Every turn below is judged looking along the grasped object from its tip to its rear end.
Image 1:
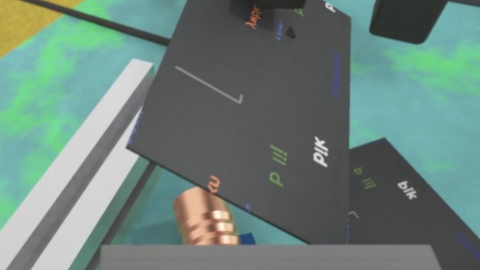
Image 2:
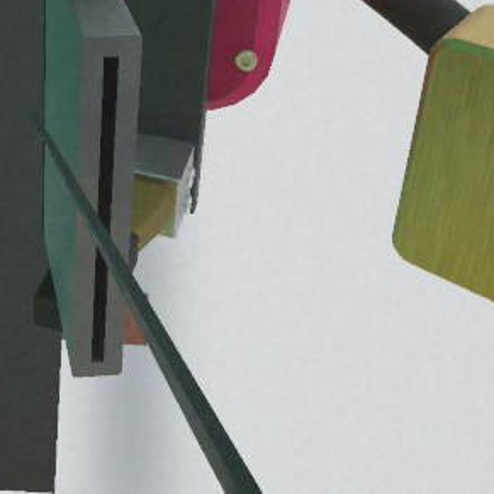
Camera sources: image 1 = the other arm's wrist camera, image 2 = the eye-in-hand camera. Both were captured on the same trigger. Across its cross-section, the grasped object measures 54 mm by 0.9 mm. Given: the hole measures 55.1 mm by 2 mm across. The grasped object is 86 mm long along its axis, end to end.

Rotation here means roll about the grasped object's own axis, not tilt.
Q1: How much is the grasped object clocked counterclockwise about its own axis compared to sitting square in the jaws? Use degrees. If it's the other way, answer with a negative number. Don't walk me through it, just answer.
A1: -27
